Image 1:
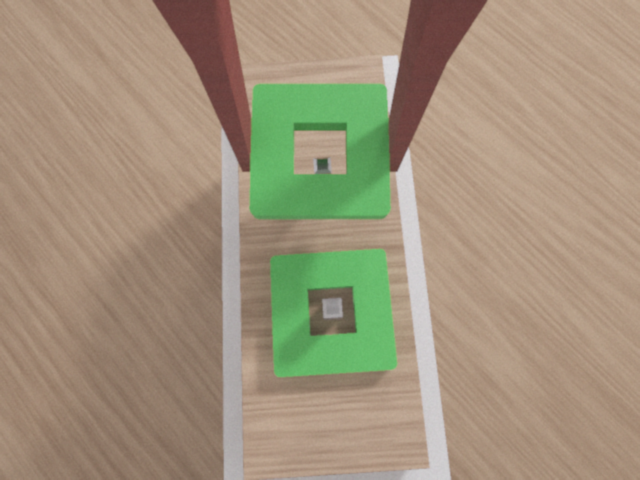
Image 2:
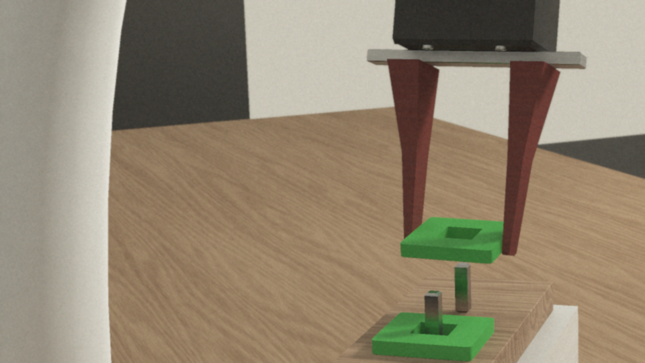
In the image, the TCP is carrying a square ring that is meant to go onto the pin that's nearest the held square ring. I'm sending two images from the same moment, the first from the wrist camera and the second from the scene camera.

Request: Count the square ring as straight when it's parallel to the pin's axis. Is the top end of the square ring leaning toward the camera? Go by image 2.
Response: Yes
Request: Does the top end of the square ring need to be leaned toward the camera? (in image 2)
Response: No
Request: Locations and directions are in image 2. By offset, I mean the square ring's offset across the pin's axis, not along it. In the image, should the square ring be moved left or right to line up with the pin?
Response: Right
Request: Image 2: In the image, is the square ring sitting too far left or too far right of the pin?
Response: Left
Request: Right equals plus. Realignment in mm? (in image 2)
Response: 1 mm
